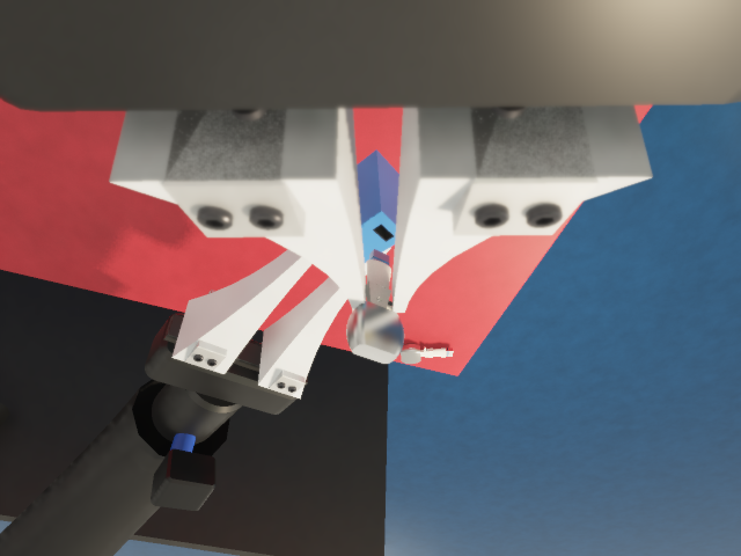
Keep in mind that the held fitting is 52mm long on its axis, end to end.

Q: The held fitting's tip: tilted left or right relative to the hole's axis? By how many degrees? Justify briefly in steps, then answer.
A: Tip at (379, 254)
50 mm back along its center line: (374, 349)
If it were straight, that would be at (385, 345)
The difference has a component of 11.2 px left
At about 2.62 px/mm, that's 11.2 / 2.62 = 4.3 mm
Its tail end leans asin(4.3 / 50) = 5° that way, so its tip points right
Answer: 5 degrees right
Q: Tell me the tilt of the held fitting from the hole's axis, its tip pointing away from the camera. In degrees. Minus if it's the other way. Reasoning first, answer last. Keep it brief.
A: Tip at (379, 254)
50 mm back along its center line: (374, 349)
If it were straight, that would be at (385, 345)
The difference has a component of 4.3 px away from the camera
At about 1.48 px/mm, that's 4.3 / 1.48 = 2.9 mm
Its tail end leans asin(2.9 / 50) = 3° that way, so its tip points toward the camera
Answer: -3
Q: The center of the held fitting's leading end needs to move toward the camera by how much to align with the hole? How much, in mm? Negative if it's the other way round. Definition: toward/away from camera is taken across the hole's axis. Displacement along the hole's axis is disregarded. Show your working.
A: Tip at (379, 254), hole at (383, 233)
Gap along the axis ≈ 13.0 mm
Pushed straight in, it lands at (378, 235)
Its miss has a component of 2.5 px away from the camera
Scale that way ≈ 1.59 px/mm
Offset = 2.5 / 1.59 = 1.6 mm
Answer: +1.6
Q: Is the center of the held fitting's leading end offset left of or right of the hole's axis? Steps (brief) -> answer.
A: Tip at (379, 254), hole at (383, 233)
Gap along the axis ≈ 13.0 mm
Pushed straight in, it lands at (378, 235)
Its miss has a component of 5.1 px left
Scale that way ≈ 2.09 px/mm
Offset = 5.1 / 2.09 = 2.4 mm
Answer: Left
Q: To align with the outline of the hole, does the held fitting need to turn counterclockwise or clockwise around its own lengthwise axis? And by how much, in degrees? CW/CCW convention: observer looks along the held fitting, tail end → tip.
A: 19 degrees clockwise
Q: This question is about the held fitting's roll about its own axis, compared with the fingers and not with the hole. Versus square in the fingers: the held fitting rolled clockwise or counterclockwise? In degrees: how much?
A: 32 degrees clockwise
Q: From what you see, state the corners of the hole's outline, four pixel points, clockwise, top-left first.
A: (373, 229), (381, 225), (393, 236), (385, 240)
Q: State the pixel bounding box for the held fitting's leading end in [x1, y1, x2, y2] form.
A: [370, 248, 389, 259]
